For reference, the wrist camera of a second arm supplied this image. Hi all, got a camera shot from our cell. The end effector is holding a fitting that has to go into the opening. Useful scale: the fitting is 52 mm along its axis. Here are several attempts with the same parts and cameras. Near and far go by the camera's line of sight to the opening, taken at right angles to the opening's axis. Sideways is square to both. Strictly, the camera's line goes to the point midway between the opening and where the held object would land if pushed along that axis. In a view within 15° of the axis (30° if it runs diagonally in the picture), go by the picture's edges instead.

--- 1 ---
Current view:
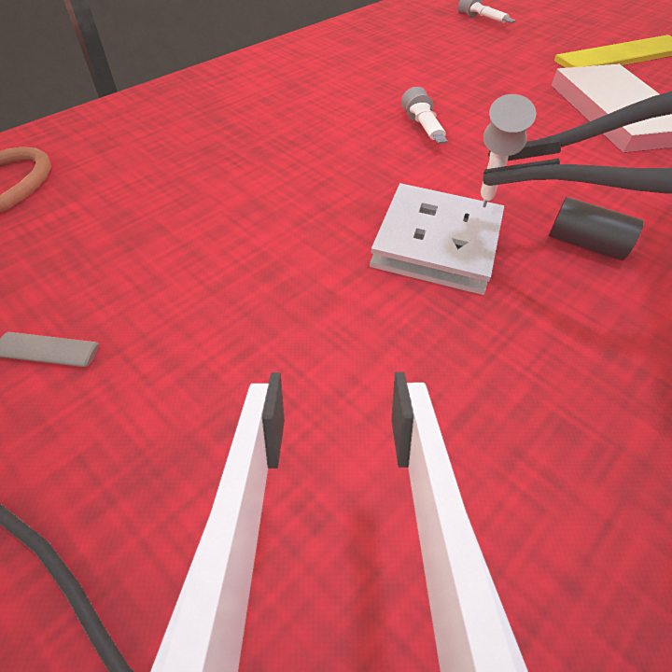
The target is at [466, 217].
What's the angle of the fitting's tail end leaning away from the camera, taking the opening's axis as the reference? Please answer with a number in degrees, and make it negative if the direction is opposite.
-19
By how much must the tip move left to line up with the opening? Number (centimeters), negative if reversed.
0.60
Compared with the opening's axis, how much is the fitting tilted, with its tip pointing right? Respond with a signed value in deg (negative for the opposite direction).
1
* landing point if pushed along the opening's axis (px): [479, 220]
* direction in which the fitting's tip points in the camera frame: [0.09, 0.34, 0.93]
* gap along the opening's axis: 0.99 cm

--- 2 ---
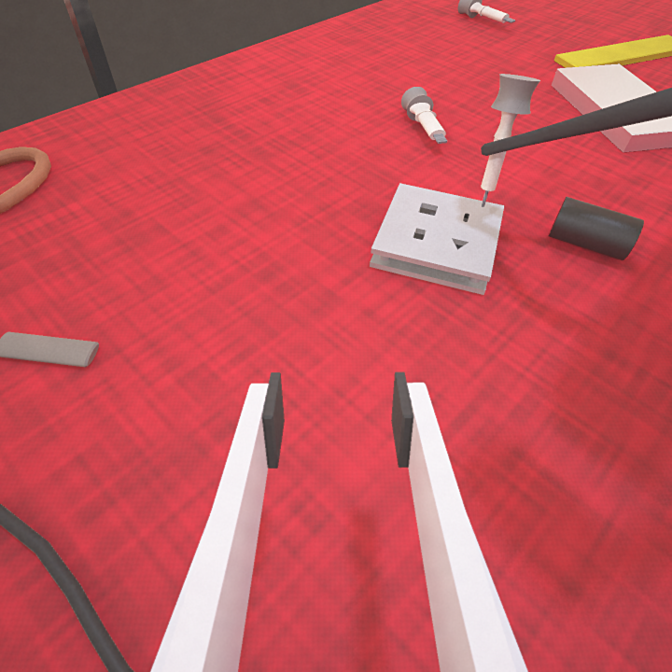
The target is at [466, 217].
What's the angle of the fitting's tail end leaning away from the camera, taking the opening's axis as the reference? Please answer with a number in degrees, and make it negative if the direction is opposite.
17
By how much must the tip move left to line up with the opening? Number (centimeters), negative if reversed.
0.57
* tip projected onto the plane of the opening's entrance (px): [478, 220]
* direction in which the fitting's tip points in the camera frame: [-0.11, 0.81, 0.58]
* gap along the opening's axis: 0.82 cm

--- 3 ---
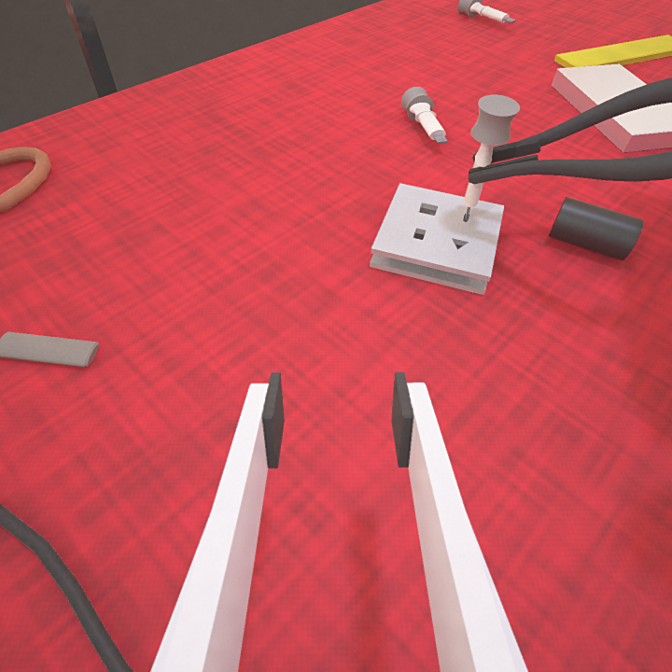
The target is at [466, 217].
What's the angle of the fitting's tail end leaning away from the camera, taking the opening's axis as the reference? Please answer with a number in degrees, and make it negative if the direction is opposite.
0
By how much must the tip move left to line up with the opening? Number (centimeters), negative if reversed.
0.00
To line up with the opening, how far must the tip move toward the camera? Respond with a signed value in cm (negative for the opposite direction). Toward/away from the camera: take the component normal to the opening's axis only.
0.00
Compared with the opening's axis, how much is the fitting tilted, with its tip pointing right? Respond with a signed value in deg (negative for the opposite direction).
0
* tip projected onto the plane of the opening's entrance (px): [466, 217]
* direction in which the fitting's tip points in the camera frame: [-0.03, 0.62, 0.79]
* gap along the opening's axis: 0.10 cm

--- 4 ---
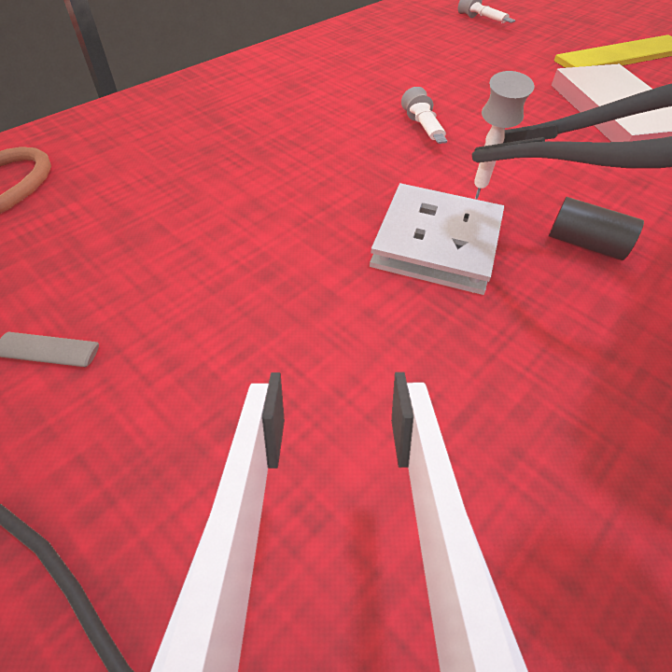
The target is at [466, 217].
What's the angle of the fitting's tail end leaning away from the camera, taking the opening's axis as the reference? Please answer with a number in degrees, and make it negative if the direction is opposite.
-7
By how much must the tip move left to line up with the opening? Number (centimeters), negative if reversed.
0.20
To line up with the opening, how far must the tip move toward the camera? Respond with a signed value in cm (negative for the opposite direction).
0.24
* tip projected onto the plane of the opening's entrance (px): [471, 215]
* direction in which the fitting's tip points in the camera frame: [0.01, 0.52, 0.86]
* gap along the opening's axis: 1.13 cm

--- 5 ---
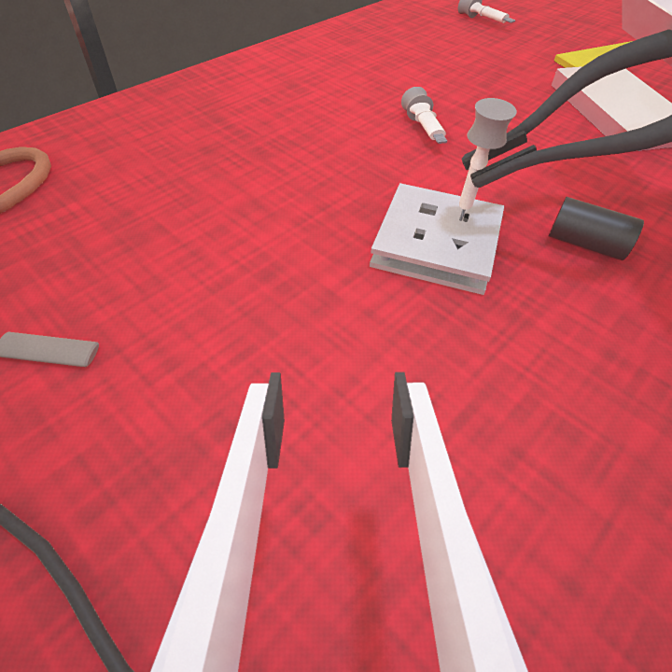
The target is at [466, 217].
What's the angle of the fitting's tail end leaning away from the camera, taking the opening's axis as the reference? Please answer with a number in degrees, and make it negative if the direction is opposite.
0
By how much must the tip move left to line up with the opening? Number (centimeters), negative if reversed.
-0.20
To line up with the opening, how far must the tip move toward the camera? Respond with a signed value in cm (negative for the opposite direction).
-0.11
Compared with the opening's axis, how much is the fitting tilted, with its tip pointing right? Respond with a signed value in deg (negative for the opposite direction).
-1
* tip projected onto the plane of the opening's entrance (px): [461, 218]
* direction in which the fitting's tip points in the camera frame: [-0.05, 0.61, 0.79]
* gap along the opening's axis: 0.02 cm

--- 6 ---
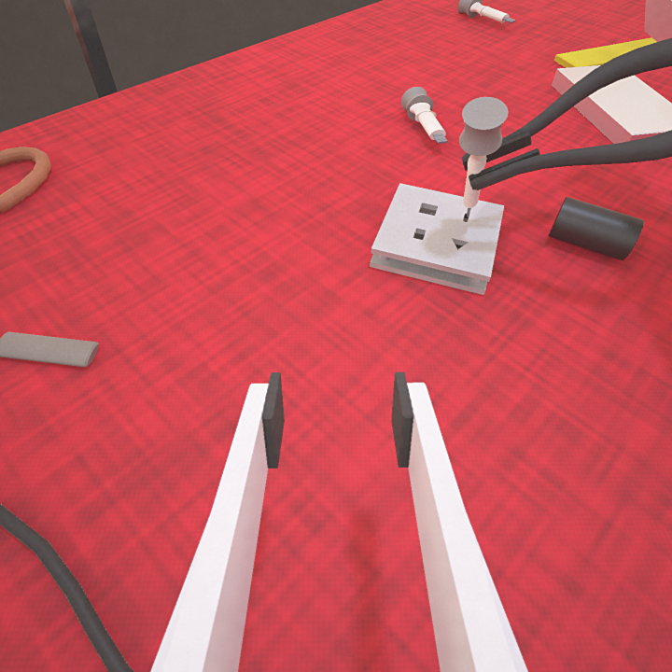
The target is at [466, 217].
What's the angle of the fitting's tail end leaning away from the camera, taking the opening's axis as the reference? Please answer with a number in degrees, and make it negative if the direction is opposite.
-13
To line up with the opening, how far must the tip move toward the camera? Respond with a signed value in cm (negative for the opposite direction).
-0.56
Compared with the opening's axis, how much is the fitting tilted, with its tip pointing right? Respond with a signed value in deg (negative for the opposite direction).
5
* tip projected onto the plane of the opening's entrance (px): [465, 224]
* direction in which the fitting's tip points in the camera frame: [0.13, 0.45, 0.88]
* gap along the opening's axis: 0.69 cm

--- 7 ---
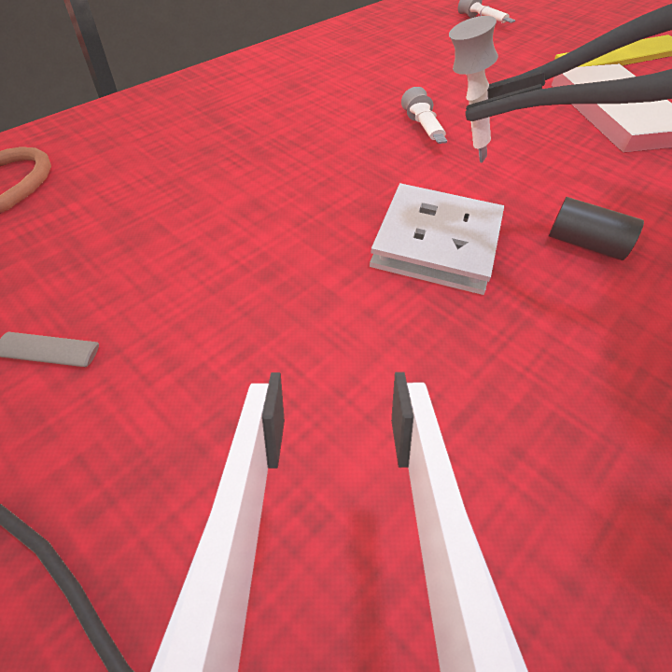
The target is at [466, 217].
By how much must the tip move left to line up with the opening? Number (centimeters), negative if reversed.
0.02
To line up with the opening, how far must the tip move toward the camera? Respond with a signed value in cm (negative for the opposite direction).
0.31
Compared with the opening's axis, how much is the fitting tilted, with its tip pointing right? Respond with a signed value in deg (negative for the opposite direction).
18
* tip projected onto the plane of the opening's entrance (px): [467, 213]
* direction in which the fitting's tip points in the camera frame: [0.30, 0.61, 0.73]
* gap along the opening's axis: 2.84 cm

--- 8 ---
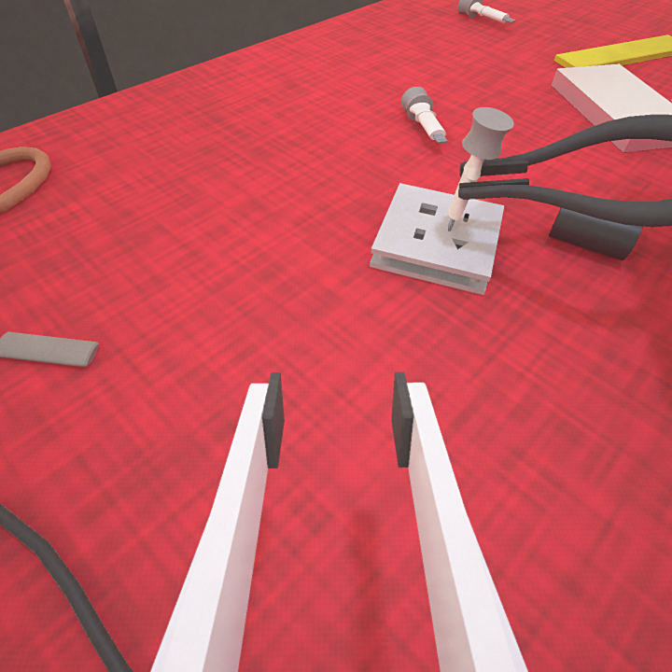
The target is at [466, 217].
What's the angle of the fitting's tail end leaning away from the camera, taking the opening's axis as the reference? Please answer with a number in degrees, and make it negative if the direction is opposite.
2
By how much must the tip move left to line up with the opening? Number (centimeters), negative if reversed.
-0.62
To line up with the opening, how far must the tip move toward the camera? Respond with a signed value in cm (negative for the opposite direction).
-1.07
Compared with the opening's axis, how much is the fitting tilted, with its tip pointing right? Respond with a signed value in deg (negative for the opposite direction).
-6
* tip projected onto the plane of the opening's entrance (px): [449, 228]
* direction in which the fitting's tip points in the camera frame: [-0.14, 0.61, 0.78]
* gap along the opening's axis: 0.03 cm
